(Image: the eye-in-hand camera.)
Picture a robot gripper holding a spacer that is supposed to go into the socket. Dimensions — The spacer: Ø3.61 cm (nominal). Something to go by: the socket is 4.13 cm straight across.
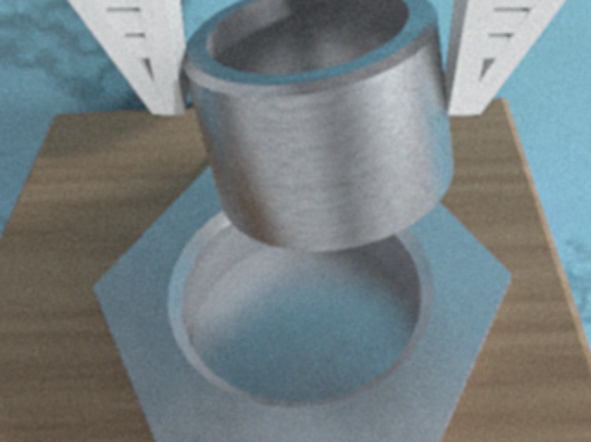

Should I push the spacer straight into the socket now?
Not yet. Tilt the spacer's rear end 6° right and 9° closer to the camera, pivoting on its leading end. Shift the spacer 6.7 mm left. Then push it straight in.
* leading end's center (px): (334, 170)
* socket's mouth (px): (300, 280)
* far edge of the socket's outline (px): (297, 193)
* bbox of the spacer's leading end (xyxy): [219, 108, 453, 251]
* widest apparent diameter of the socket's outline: 242 px
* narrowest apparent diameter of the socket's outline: 199 px
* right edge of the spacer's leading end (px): (451, 151)
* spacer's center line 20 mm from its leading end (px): (313, 55)
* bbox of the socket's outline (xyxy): [180, 193, 421, 393]
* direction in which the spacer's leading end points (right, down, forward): [0.17, 0.88, 0.44]
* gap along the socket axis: 24.7 mm
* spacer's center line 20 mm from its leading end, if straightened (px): (330, 65)
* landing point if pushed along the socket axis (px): (339, 274)
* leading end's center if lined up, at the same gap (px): (291, 176)
